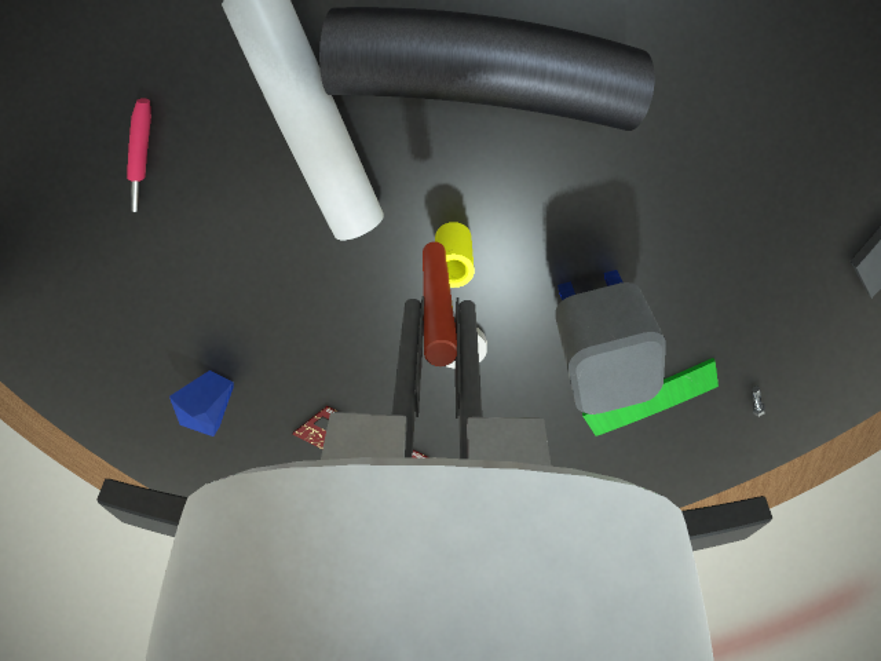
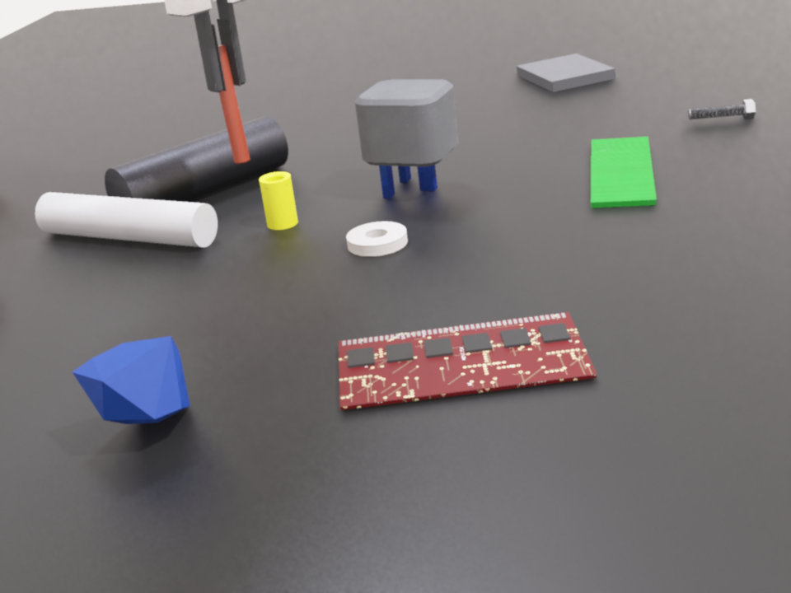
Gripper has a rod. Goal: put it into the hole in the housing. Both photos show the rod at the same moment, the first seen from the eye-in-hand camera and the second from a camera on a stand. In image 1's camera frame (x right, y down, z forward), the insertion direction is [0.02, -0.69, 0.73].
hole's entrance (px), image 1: [453, 271]
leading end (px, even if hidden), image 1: [434, 251]
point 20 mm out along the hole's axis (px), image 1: [454, 306]
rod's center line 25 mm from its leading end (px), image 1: [436, 288]
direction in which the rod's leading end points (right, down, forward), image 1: [-0.04, -0.57, 0.82]
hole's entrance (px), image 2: [274, 177]
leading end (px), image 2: [242, 161]
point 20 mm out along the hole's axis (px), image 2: [267, 137]
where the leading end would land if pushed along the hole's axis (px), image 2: [245, 177]
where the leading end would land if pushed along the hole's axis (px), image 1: [434, 238]
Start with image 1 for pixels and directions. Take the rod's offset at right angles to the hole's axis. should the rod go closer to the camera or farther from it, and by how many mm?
farther from the camera, 13.6 mm
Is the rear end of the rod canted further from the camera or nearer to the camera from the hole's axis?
nearer
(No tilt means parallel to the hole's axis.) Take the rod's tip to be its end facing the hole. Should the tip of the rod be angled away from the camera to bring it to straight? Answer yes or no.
no
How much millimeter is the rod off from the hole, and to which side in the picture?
6.9 mm to the left
